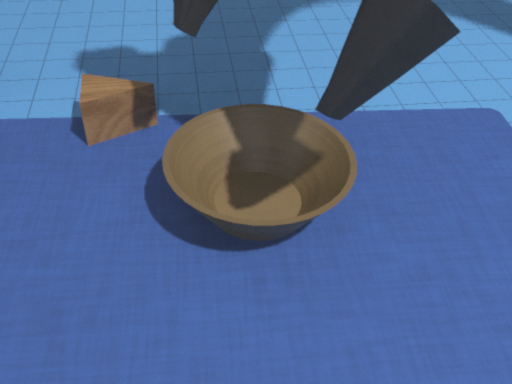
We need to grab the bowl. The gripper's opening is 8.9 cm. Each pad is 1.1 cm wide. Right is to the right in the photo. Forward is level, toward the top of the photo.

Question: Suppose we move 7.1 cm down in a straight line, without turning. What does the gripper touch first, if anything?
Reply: The bowl
